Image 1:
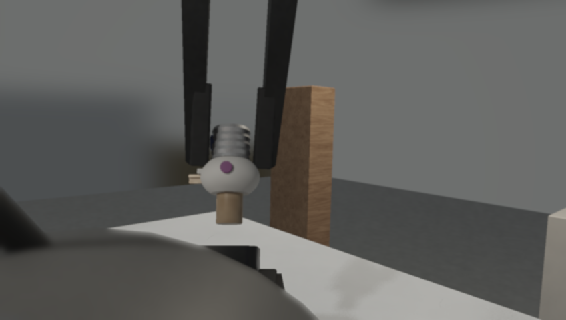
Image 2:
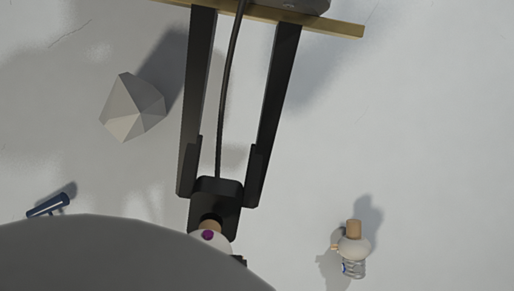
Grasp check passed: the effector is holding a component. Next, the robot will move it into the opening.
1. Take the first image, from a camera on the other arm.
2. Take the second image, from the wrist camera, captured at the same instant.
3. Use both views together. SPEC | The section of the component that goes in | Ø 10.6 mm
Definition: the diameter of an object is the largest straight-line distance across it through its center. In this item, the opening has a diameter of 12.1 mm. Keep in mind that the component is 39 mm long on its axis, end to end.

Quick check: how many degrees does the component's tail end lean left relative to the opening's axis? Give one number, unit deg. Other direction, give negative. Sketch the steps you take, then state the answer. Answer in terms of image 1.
Tip at [229, 224]
30 mm back along its center line: [230, 151]
If it were straight, that would be at [231, 151]
The difference has a component of 0.8 px left
At about 2.43 px/mm, that's 0.8 / 2.43 = 0.3 mm
Its tail end leans asin(0.3 / 30) = 1° that way, so its tip points right
=> 1
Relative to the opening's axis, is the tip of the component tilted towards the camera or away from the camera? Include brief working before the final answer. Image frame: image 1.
Tip at [229, 224]
30 mm back along its center line: [230, 151]
If it were straight, that would be at [231, 151]
The difference has a component of 0.5 px towards the camera
At about 0.68 px/mm, that's 0.5 / 0.68 = 0.7 mm
Its tail end leans asin(0.7 / 30) = 1° that way, so its tip points away from the camera
=> away
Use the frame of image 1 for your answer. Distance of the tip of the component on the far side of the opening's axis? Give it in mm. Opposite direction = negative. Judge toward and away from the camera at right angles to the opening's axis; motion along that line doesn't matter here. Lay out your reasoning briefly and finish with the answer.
Image 1: tip at [229, 224], opening at [229, 247]
Image 2: tip at [210, 228], opening at [211, 222]
Let g be the gap along the axis, d the offset away from image 1's camera, and s the offset to the right in image 1
s ≈ -0.6 mm
In image 1 it looks 9.3 mm out along the axis: 1.0 g - 0.05 d = 9.3
In image 2 it looks 2.6 mm out along the axis: 0.61 g + 0.78 d + 0.13 s = 2.6
Solving: g = 9.1 mm, d = -3.7 mm
=> -3.7
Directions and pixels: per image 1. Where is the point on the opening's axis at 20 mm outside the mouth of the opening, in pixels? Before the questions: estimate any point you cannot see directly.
[231, 198]
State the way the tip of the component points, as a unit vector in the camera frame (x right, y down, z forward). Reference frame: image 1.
[0.01, 0.97, -0.24]
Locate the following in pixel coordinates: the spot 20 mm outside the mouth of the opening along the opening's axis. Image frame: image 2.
[205, 250]
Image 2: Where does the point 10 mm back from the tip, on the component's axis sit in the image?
[207, 241]
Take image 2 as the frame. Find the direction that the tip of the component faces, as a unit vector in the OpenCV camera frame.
[0.00, -0.40, 0.92]
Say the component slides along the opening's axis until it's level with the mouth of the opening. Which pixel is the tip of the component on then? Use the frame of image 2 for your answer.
[212, 216]
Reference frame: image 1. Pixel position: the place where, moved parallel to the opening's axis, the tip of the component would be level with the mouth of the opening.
[228, 247]
